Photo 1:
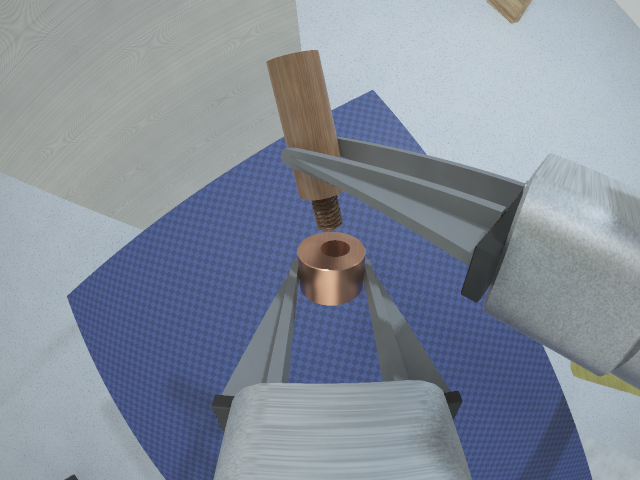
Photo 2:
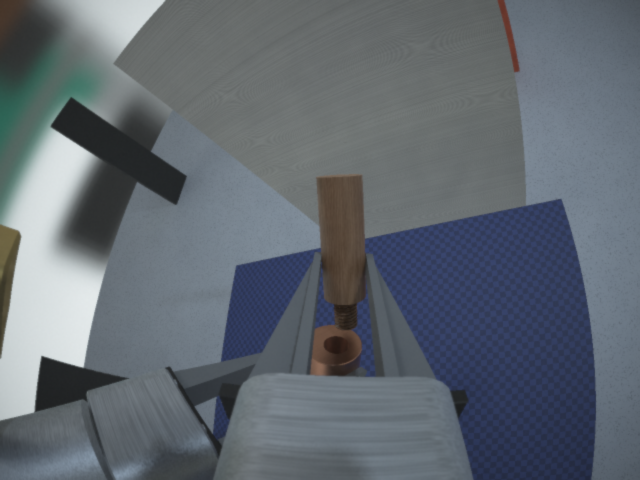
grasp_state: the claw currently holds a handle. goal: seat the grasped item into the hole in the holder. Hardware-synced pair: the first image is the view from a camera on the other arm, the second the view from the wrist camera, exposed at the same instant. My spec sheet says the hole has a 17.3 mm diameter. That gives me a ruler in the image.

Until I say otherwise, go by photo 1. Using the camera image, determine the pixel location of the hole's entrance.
(335, 248)
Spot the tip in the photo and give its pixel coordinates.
(330, 225)
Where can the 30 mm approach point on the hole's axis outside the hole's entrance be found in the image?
(335, 201)
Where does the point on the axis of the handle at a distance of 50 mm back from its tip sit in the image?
(312, 144)
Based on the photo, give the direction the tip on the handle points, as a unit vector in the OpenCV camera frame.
[0.20, 0.84, 0.50]
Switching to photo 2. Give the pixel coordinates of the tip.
(346, 325)
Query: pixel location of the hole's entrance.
(336, 344)
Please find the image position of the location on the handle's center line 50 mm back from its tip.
(343, 255)
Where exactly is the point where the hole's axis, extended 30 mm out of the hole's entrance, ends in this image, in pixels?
(338, 309)
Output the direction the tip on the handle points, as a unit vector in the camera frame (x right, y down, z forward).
[0.06, 0.96, 0.28]
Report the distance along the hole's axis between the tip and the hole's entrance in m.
0.0088 m
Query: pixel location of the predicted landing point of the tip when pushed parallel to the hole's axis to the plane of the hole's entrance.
(345, 334)
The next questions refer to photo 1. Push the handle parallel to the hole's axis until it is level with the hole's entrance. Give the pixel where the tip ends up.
(330, 237)
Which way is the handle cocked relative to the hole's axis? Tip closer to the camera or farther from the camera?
closer
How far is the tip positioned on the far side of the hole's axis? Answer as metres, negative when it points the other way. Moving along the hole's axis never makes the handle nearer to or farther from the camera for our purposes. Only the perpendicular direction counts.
0.0118
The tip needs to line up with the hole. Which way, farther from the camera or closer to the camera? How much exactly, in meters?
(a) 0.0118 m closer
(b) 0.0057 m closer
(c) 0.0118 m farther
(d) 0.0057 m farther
a
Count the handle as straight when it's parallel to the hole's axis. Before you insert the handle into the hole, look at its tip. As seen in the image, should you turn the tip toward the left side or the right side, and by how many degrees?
The left side, 11 degrees
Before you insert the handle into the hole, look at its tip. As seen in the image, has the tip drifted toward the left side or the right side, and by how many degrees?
The right side, 11 degrees
